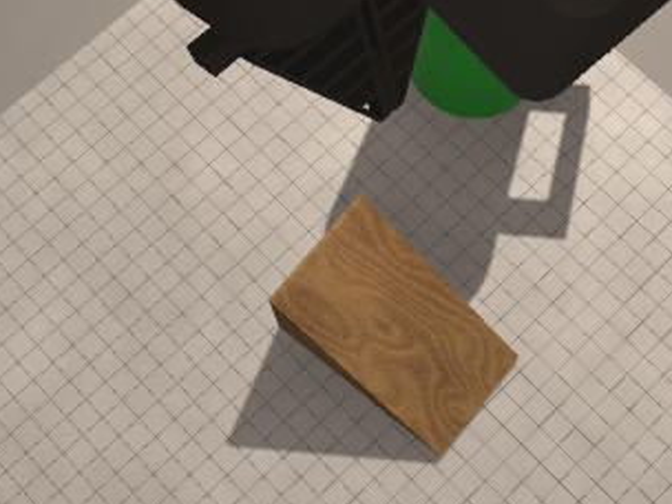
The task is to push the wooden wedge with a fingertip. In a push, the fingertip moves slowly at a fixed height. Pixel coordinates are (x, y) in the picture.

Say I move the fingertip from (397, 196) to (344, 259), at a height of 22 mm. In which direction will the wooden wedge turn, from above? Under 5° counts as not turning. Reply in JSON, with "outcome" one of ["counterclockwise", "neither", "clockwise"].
{"outcome": "counterclockwise"}
